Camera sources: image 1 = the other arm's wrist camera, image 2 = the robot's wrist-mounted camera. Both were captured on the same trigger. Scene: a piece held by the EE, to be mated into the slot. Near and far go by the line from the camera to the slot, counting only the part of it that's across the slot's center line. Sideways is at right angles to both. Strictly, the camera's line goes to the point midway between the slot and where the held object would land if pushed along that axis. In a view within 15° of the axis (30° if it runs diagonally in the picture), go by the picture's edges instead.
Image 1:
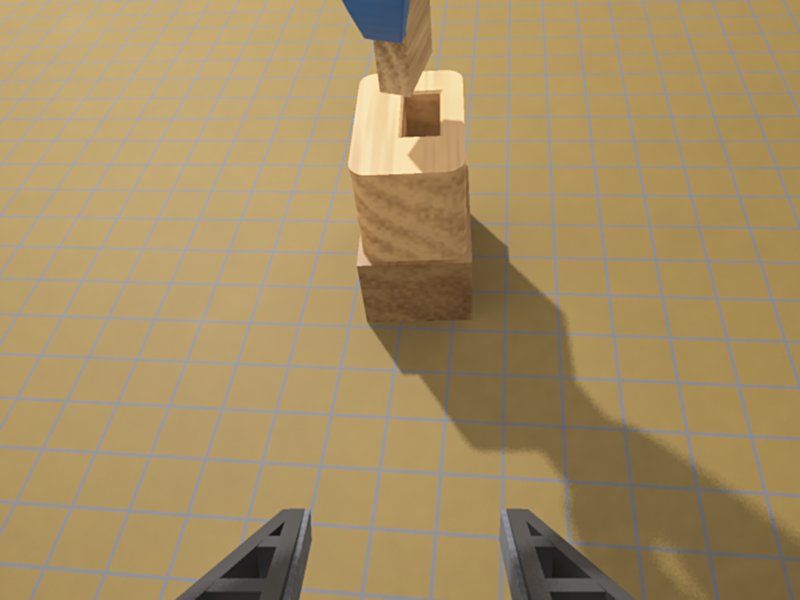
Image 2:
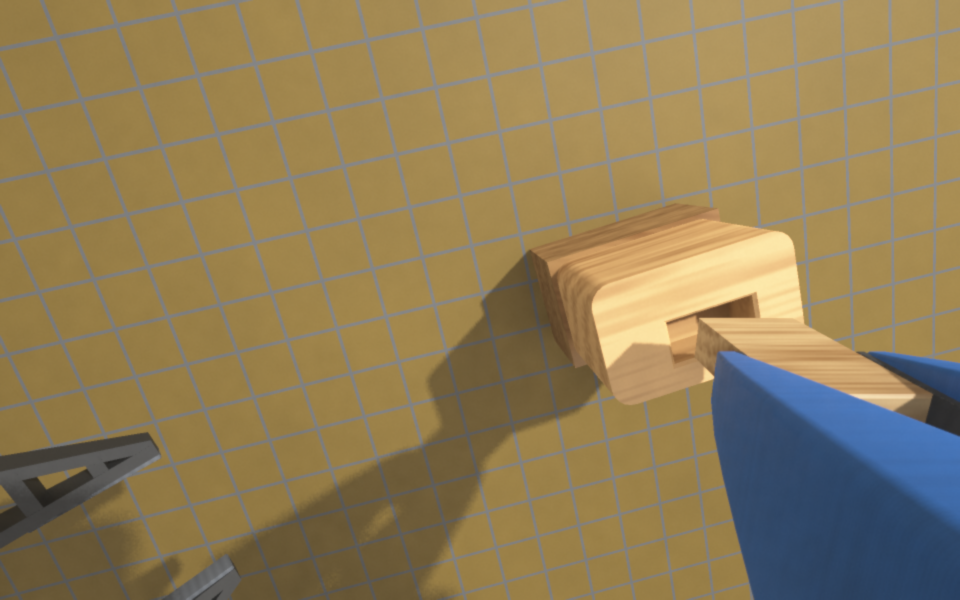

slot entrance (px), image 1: (421, 112)
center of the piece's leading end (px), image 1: (406, 72)
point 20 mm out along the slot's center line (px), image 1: (417, 59)
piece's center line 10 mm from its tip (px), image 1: (404, 46)
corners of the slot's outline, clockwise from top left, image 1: (403, 92), (440, 90), (440, 134), (400, 136)
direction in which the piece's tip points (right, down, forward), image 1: [0.07, 0.56, 0.83]
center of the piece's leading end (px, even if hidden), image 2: (742, 337)
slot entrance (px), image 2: (714, 330)
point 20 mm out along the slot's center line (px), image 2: (758, 354)
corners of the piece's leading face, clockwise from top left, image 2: (700, 319), (789, 319), (783, 354), (695, 354)
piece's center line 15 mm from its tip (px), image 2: (774, 360)
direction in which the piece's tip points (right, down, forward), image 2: [0.00, -0.27, 0.96]
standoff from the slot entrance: 16.1 mm
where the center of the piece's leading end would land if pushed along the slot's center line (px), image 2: (708, 319)
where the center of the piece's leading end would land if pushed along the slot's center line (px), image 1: (410, 115)

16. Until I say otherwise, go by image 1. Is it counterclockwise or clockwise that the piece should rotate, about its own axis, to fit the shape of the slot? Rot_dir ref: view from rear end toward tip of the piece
counterclockwise

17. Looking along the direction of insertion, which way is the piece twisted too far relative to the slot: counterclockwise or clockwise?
clockwise

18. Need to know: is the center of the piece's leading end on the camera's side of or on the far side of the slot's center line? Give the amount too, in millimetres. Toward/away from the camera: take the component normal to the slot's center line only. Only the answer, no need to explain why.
camera's side, 1.0 mm

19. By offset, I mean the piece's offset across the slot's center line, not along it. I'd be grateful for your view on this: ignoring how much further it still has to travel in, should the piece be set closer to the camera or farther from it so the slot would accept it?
farther

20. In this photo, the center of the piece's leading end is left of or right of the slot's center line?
left

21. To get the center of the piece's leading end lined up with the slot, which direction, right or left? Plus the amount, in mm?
right, 3.9 mm

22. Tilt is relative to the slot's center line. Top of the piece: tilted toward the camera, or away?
Toward

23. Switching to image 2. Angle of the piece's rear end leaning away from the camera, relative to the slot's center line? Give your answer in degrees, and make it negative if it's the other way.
-5

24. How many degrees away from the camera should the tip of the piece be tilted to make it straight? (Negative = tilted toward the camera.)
-5°
